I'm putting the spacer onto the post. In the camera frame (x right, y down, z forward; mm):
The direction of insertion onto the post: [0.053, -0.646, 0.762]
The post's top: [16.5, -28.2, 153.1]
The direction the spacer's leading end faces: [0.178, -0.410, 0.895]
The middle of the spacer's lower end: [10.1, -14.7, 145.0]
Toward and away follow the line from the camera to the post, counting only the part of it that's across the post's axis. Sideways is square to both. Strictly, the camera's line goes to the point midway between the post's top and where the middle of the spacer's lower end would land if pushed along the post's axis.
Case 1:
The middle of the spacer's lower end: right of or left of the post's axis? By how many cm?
Left, 0.6 cm
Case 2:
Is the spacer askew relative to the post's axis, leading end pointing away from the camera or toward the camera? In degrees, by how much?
Away, 16°
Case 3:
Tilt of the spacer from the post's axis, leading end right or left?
Right
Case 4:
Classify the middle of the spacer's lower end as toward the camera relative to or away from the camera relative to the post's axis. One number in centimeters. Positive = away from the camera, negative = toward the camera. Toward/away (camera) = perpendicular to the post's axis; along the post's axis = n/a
0.5
